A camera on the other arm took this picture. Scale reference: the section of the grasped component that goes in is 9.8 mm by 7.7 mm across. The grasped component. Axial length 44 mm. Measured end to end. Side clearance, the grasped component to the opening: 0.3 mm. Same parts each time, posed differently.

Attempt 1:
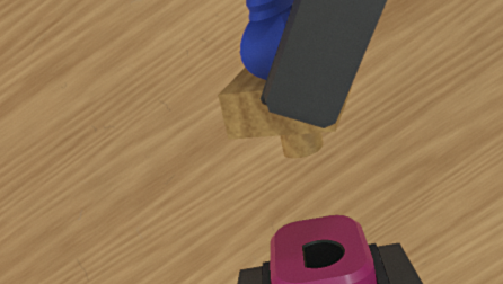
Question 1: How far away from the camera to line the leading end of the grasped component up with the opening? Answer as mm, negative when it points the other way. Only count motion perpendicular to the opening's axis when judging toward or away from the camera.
-4
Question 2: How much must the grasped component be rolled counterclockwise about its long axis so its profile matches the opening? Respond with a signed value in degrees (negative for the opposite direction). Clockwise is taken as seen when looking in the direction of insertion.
+17
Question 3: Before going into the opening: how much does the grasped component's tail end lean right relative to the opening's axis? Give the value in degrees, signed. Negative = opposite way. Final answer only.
-1
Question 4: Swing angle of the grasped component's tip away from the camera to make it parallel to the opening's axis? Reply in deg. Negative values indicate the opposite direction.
-3

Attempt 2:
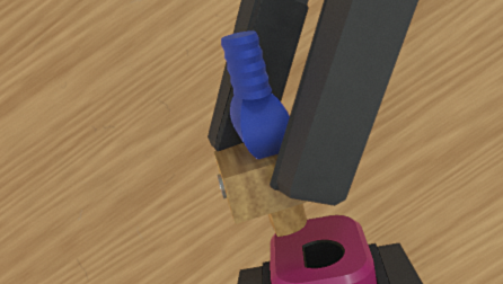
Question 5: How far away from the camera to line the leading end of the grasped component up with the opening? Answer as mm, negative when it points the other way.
-3
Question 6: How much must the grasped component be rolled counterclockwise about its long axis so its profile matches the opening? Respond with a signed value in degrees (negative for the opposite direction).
-11
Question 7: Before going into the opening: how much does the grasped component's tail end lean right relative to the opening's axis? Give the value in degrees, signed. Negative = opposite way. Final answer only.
-4
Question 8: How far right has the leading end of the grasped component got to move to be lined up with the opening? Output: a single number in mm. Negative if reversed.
+6
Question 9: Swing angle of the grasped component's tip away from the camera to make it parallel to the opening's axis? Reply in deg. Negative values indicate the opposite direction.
+5
